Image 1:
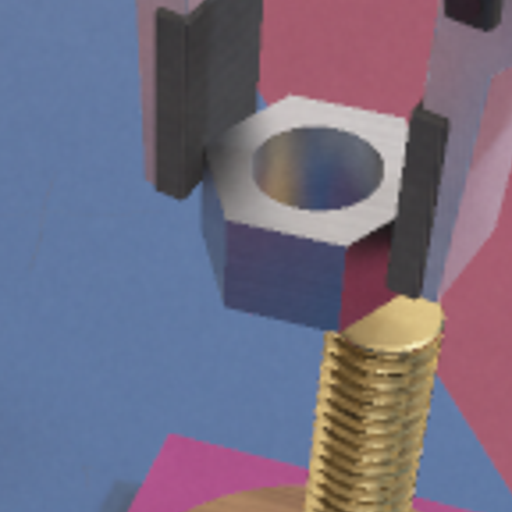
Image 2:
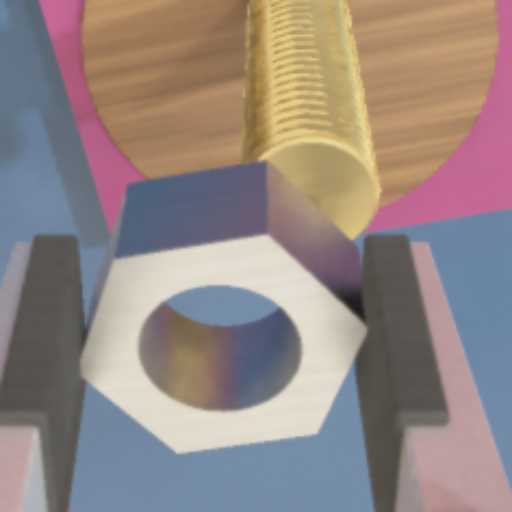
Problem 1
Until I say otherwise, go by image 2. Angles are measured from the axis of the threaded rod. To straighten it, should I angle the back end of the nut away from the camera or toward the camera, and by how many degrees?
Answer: Toward the camera, 3 degrees

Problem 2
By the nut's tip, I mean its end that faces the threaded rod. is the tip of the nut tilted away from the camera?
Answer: no

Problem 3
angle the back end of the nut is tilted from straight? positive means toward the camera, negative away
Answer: -3°

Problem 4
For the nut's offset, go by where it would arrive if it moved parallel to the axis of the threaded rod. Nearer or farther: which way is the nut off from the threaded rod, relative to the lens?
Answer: Farther

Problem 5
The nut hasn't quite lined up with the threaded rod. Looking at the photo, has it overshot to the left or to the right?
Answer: It has overshot to the left.

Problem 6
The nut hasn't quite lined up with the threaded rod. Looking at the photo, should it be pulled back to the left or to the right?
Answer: It should be pulled back to the right.

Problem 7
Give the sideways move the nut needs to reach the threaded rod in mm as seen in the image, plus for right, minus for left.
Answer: +12.0 mm
